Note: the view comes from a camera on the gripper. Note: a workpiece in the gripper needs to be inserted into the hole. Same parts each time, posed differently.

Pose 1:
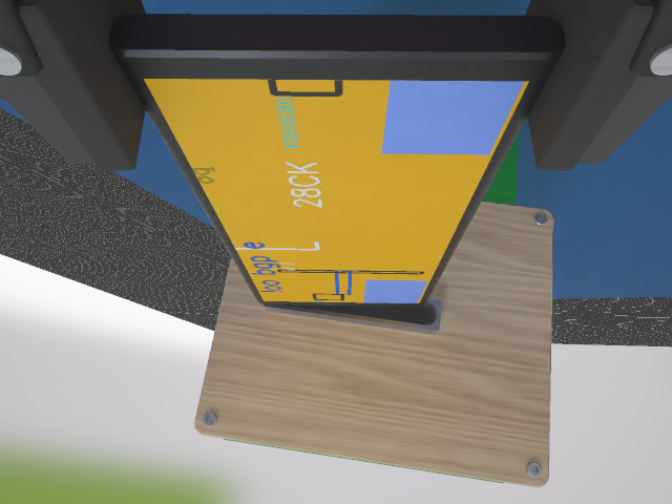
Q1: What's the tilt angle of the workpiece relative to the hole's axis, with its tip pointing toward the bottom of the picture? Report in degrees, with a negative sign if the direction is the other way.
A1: 0
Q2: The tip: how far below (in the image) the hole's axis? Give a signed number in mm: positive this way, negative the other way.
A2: -0.8
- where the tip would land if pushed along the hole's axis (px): (341, 301)

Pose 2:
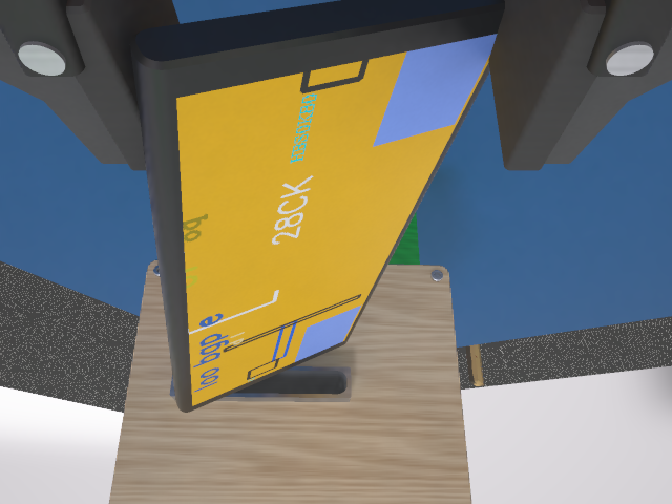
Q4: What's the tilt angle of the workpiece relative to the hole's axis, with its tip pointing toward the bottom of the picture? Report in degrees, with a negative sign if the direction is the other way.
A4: 6
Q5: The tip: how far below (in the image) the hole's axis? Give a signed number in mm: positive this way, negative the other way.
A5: 0.2
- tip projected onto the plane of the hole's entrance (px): (270, 382)

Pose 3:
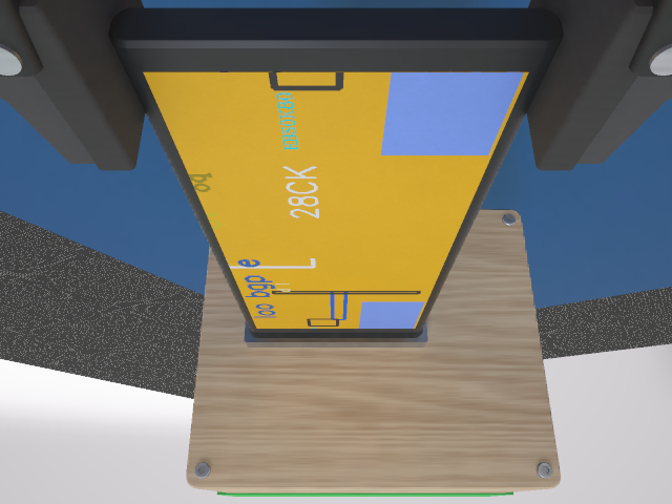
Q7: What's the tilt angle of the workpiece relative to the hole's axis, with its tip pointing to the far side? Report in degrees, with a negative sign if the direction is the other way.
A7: 0
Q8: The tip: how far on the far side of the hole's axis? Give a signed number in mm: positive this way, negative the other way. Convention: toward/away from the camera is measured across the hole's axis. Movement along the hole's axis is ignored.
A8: 0.0
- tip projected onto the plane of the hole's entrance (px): (336, 326)

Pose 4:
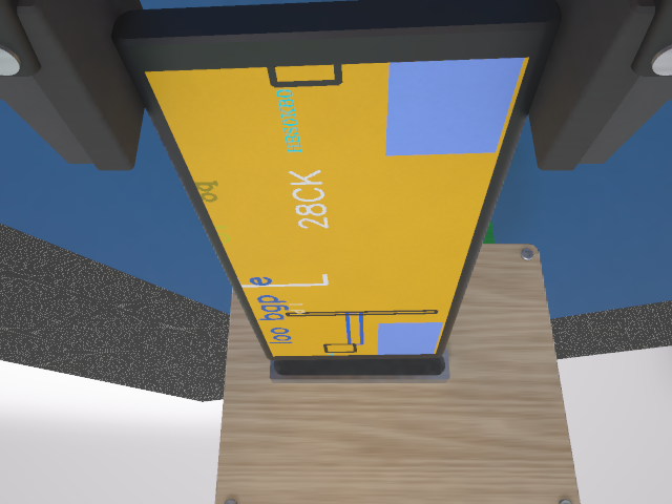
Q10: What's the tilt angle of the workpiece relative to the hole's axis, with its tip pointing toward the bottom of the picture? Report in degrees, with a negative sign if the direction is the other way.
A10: 5
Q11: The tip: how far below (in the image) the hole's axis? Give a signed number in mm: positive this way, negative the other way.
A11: -1.4
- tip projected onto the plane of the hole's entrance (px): (352, 359)

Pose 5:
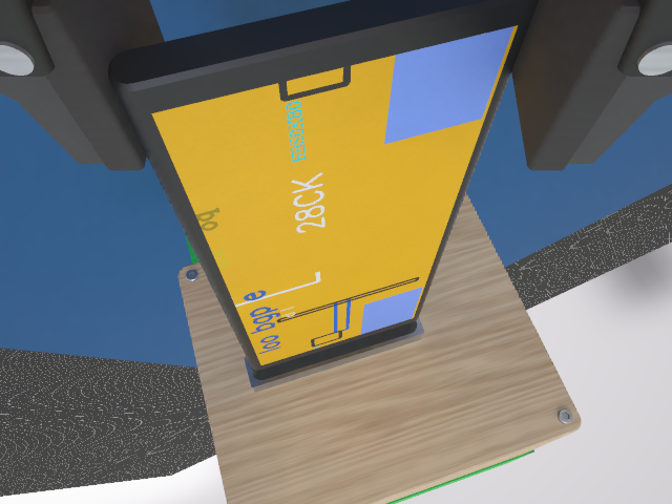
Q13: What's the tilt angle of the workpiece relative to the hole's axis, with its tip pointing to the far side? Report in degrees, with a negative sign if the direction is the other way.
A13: 0
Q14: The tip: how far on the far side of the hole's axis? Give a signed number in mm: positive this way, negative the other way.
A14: 0.3
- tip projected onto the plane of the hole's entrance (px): (335, 344)
